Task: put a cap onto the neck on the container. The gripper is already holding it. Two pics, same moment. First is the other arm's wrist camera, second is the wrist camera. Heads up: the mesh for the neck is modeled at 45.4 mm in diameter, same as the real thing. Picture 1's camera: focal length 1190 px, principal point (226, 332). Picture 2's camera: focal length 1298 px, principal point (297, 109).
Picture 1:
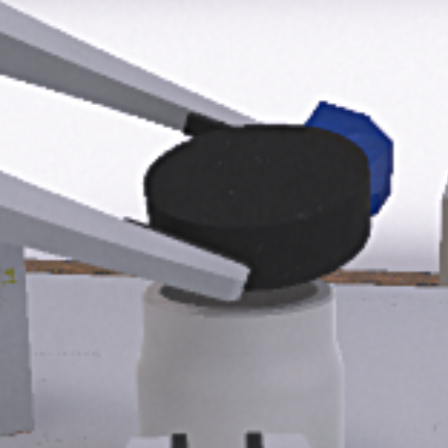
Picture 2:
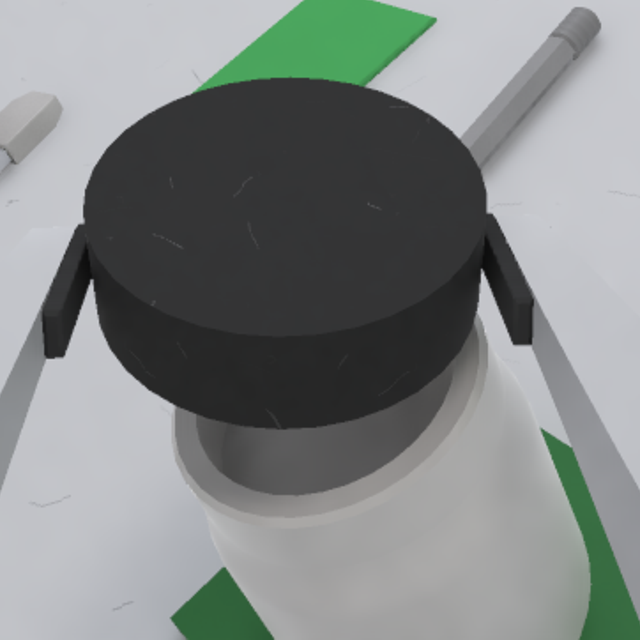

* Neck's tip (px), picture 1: (238, 289)
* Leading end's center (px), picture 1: (260, 232)
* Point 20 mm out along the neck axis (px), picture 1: (237, 203)
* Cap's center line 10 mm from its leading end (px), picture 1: (257, 193)
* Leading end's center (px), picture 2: (287, 281)
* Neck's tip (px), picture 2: (322, 376)
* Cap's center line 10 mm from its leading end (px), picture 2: (285, 224)
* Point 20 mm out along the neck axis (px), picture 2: (269, 276)
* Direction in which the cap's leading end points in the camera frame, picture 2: [0.01, 0.81, 0.58]
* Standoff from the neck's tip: 13.4 mm
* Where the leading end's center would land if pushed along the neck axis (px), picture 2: (321, 347)
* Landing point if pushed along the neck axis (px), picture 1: (261, 290)

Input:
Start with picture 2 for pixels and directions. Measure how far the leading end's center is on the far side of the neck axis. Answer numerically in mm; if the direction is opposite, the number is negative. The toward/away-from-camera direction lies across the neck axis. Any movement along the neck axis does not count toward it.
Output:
5.1

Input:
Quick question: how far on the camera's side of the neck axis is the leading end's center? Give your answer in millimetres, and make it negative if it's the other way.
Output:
-5.1

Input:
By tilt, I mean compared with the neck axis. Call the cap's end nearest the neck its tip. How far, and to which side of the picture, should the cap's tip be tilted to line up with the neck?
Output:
19° to the right

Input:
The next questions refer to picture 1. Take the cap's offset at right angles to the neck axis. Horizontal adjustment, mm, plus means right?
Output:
-5.2 mm

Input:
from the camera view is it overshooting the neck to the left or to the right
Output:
to the right

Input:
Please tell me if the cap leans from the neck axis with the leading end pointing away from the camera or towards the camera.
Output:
Away
